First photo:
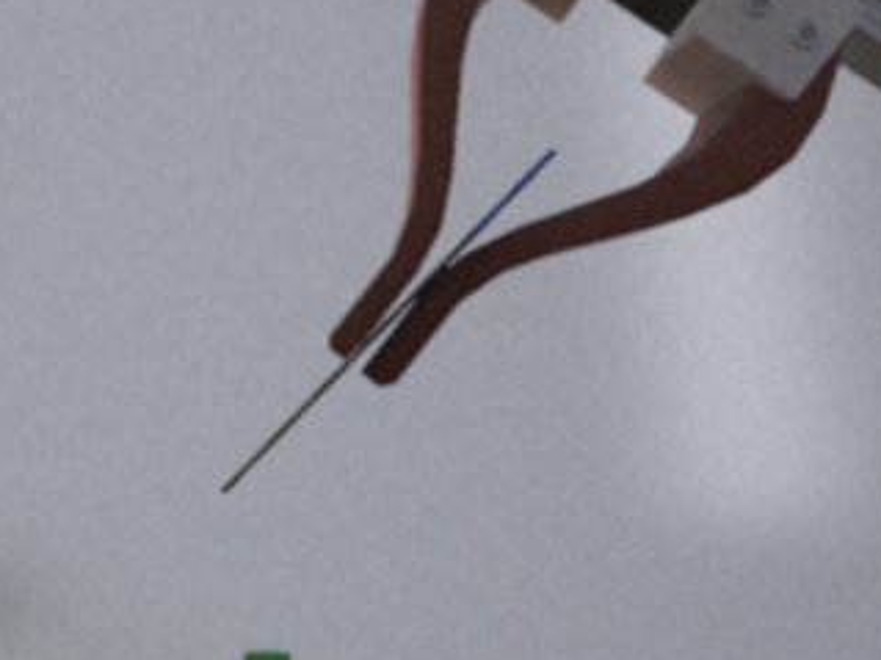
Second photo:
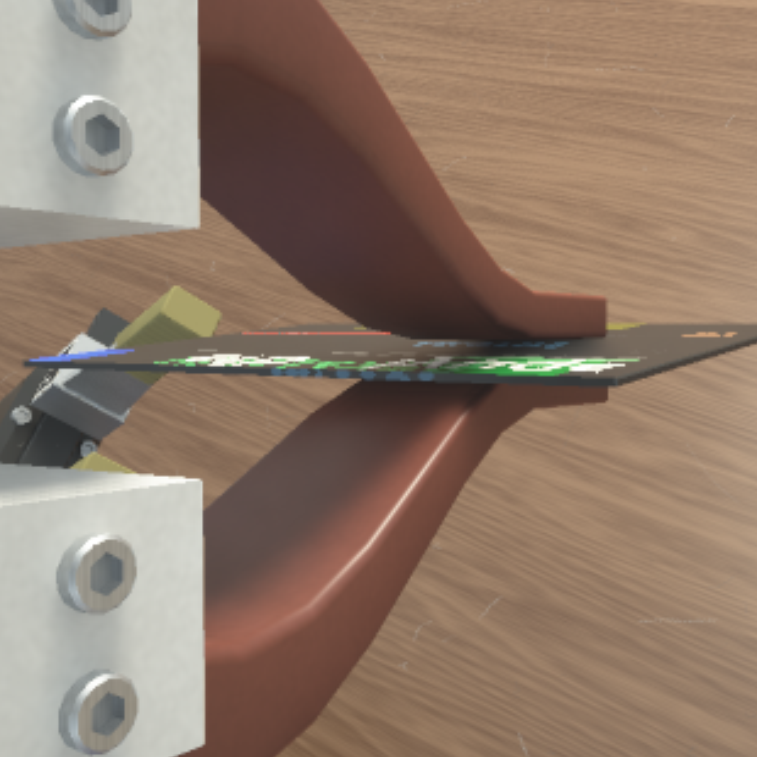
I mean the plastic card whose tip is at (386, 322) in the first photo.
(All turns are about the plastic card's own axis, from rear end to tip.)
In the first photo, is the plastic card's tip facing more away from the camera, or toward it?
Toward
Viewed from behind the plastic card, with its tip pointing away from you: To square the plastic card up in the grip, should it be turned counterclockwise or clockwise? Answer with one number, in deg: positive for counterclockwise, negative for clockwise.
-6.0
